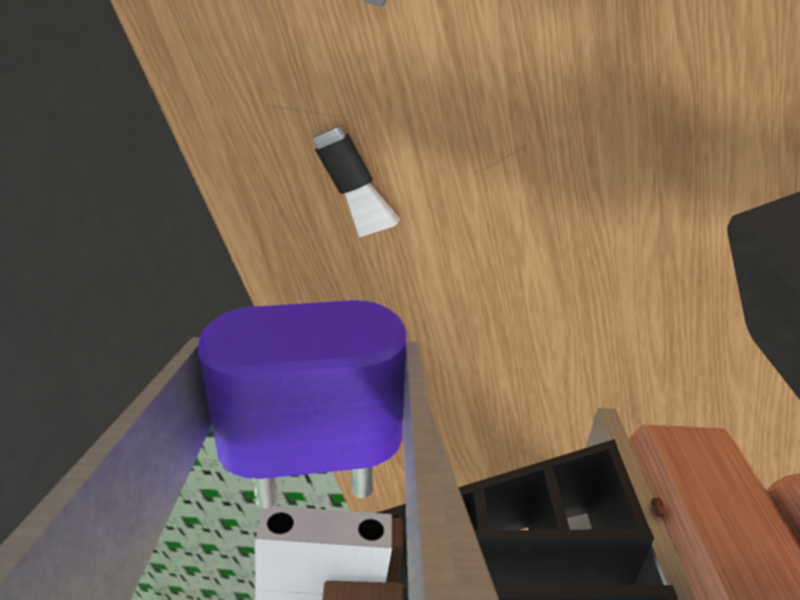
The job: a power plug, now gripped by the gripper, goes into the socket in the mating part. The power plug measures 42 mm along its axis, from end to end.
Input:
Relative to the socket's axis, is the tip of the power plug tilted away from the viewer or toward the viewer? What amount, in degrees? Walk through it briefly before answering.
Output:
Tip at (315, 495)
30 mm back along its center line: (307, 383)
If it were straight, that would be at (324, 381)
The difference has a component of 2.6 px toward the viewer
At about 3.69 px/mm, that's 2.6 / 3.69 = 0.7 mm
Its back end leans asin(0.7 / 30) = 1° that way, so its tip points away from the viewer
Answer: Away, 1°

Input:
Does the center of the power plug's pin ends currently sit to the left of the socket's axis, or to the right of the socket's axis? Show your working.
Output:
Tip at (315, 495), socket at (326, 526)
Gap along the axis ≈ 9.3 mm
Pushed straight in, it lands at (313, 526)
Its miss has a component of 13.0 px to the left
Scale that way ≈ 4.81 px/mm
Offset = 13.0 / 4.81 = 2.7 mm
Answer: Left

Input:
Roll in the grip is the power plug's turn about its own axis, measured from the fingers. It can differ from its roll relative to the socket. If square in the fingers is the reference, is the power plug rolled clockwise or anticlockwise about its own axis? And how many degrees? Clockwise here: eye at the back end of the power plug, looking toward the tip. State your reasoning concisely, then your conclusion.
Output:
Across its tip, its midline runs from (256, 502) to (372, 489)
Square in the fingers, that would run from (257, 495) to (373, 496)
So it's rolled about 8° anticlockwise
Answer: Anticlockwise, 8°

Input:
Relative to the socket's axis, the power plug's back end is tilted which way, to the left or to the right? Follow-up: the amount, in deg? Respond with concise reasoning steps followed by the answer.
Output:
Tip at (315, 495)
30 mm back along its center line: (307, 383)
If it were straight, that would be at (324, 381)
The difference has a component of 16.6 px to the left
At about 5.71 px/mm, that's 16.6 / 5.71 = 2.9 mm
Its back end leans asin(2.9 / 30) = 6° that way, so its tip points to the right
Answer: Left, 6°

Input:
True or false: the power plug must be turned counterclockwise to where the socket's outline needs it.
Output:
False

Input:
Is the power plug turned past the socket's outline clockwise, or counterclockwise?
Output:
counterclockwise

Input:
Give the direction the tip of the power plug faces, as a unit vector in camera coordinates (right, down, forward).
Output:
[-0.03, 0.83, 0.56]
